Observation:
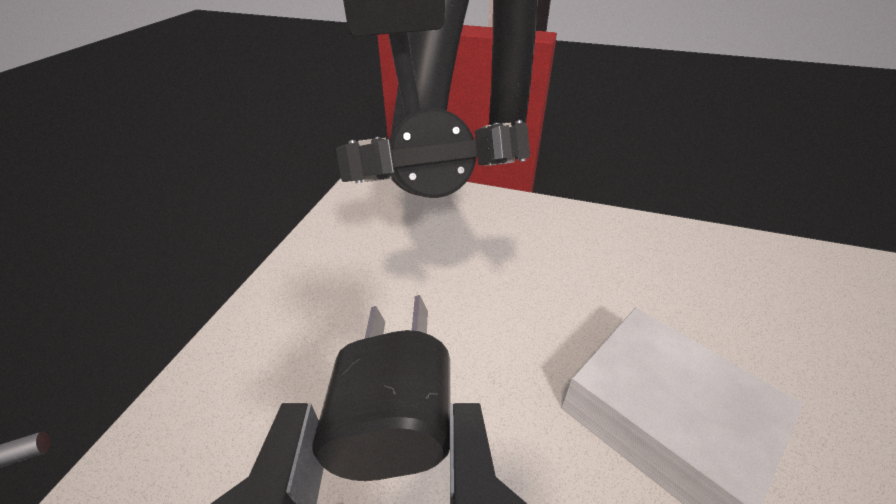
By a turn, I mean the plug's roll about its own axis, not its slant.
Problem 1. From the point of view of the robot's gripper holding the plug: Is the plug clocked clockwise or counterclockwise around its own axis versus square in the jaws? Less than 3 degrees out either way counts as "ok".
Counterclockwise
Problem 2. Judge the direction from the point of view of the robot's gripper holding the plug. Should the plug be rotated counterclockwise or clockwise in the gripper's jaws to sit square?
Clockwise
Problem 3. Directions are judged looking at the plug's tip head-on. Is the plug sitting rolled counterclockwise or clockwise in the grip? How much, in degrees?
Clockwise, 18 degrees
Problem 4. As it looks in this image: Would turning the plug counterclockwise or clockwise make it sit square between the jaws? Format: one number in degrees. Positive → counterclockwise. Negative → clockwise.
-18
